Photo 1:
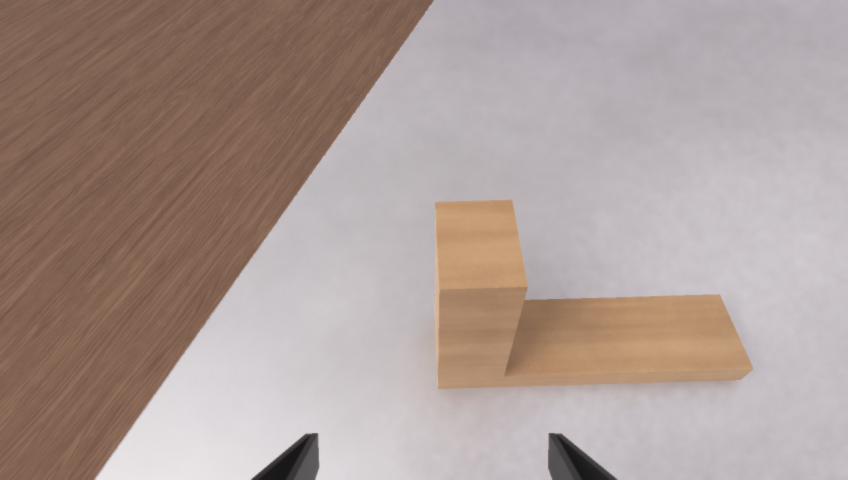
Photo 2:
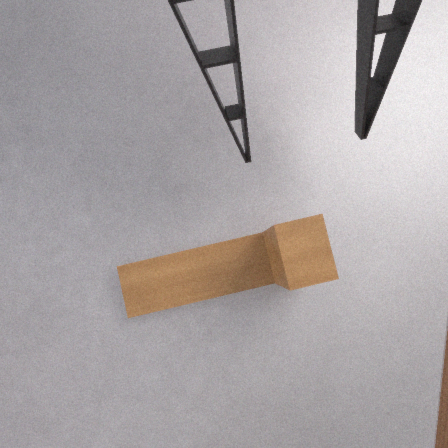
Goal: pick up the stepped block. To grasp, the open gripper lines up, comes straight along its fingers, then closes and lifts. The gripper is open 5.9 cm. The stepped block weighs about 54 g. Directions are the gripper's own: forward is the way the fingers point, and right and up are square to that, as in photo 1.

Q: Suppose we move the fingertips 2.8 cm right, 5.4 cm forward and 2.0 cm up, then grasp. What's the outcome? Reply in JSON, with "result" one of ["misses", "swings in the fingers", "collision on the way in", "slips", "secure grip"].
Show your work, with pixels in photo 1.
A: Open fingertips: (429, 317) and (594, 317)
Their height above the table: 3.1 cm
Way in: clear.
The fingers overlap it by 2.4 cm from their tips.
Width at the pads: 2.4 cm
Once gripped, the pads press on it head-on.
Weight: about 54 g
Center of mass: (525, 317)
The pads can hold that.
Answer: {"result": "secure grip"}

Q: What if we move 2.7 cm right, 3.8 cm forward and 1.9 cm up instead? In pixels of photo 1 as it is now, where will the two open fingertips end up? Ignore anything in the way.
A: (424, 334) and (605, 333)

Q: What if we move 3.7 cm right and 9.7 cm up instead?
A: (462, 60) and (717, 57)
